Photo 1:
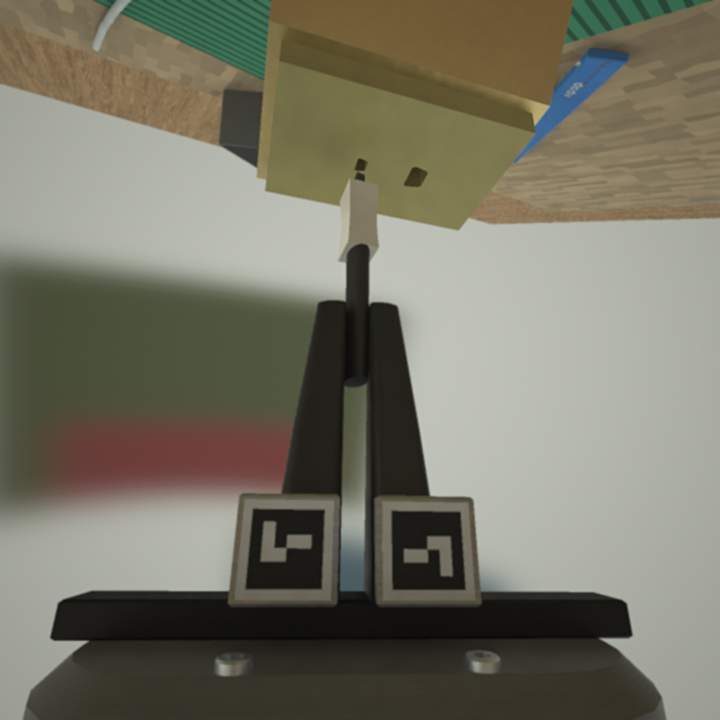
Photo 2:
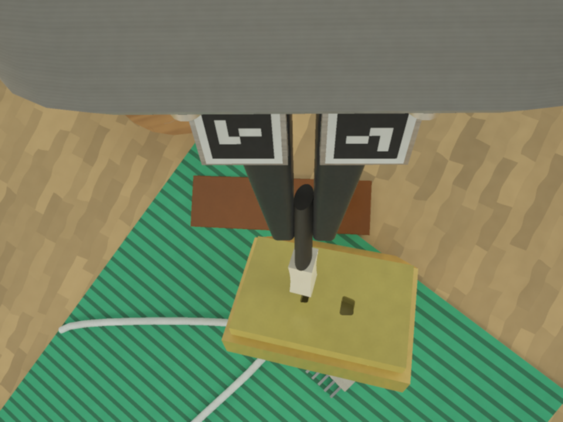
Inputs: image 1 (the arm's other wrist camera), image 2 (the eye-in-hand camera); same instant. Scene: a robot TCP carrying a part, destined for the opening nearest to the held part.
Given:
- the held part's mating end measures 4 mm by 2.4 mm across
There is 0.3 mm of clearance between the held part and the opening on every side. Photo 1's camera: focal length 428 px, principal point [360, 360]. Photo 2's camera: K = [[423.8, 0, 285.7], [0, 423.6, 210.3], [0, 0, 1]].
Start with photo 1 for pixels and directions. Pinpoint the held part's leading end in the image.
[359, 177]
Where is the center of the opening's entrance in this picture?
[361, 165]
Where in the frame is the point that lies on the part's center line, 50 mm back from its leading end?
[356, 351]
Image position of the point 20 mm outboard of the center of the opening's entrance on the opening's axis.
[360, 225]
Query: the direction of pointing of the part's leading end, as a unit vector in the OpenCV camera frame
[0.01, -0.94, 0.35]
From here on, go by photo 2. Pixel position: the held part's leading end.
[303, 289]
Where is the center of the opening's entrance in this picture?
[304, 297]
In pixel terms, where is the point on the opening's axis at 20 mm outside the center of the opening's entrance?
[305, 273]
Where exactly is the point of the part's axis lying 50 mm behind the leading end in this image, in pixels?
[303, 212]
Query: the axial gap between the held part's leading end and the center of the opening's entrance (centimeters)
0.5 cm
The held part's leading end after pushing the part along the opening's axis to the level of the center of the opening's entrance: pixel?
[303, 295]
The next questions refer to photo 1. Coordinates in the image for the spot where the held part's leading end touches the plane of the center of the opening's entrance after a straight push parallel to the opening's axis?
[359, 162]
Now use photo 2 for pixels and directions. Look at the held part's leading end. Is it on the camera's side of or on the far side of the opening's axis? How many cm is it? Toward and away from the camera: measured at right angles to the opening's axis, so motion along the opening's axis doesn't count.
far side, 0.1 cm
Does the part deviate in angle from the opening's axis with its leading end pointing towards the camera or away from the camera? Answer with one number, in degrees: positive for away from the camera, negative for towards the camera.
0
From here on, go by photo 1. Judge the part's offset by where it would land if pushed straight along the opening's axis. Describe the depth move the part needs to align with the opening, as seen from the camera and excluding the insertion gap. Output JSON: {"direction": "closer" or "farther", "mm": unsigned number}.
{"direction": "farther", "mm": 1}
